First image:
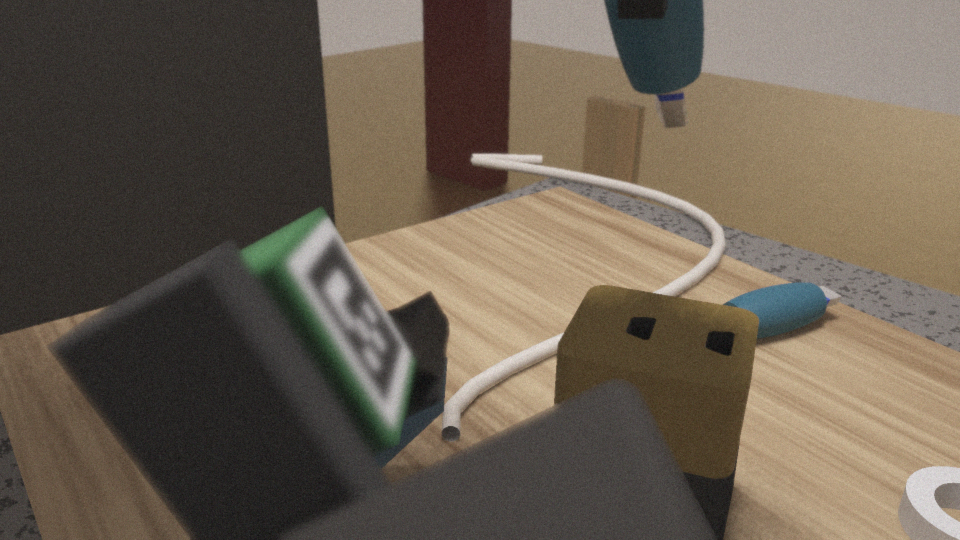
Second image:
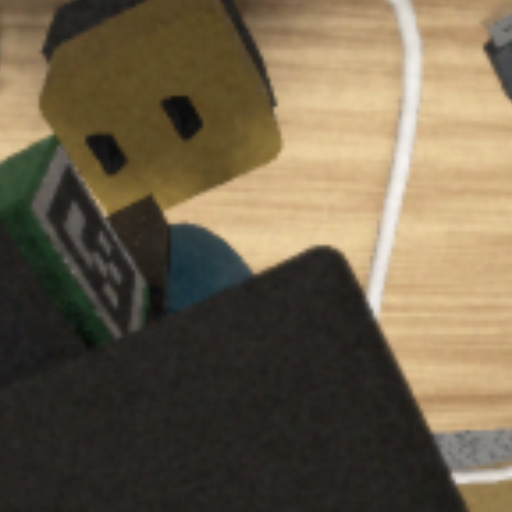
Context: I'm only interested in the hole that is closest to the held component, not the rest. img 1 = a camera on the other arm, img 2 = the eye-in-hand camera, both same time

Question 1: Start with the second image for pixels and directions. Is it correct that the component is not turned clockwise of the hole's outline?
Yes

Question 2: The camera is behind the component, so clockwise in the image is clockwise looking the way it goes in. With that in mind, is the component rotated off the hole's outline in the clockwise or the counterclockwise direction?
It's rotated off in the counterclockwise direction.

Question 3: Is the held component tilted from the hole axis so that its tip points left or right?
Left

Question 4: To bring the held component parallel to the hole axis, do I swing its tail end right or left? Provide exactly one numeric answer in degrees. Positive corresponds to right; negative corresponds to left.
-2

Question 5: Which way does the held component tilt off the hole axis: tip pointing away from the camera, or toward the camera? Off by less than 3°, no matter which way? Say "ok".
Away

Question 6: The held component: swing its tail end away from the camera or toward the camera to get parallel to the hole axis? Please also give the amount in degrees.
Away, 22°

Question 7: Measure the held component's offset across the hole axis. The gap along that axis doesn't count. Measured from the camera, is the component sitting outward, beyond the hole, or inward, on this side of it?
Inward
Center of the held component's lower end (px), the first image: (671, 117)
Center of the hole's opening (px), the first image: (640, 326)
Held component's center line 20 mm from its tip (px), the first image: (659, 42)
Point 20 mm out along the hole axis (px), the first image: (648, 263)
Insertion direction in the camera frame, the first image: [-0.01, 0.90, 0.44]
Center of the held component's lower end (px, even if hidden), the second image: (179, 255)
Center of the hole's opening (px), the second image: (183, 116)
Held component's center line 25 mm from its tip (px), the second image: (186, 293)
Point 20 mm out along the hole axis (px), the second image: (186, 154)
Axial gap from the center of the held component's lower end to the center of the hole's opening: 61.1 mm
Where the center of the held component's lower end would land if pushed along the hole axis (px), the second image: (172, 111)
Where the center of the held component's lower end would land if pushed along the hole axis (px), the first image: (645, 332)

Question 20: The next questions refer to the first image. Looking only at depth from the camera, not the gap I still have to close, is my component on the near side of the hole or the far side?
It's on the near side.
